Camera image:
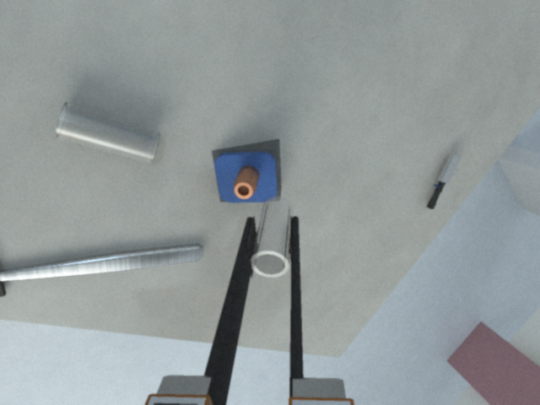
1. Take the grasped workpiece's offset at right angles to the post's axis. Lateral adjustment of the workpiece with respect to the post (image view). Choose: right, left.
Left
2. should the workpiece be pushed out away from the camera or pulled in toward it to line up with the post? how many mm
pulled in toward the camera, 6.4 mm
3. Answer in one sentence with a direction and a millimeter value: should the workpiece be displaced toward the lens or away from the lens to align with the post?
It should be displaced 6.4 mm toward the lens.
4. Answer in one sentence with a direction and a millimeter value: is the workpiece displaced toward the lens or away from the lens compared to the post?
It is displaced 6.4 mm away from the lens.
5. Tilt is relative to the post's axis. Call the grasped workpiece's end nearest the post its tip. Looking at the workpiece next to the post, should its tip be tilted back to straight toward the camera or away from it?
Its tip should be tilted back away from the camera.
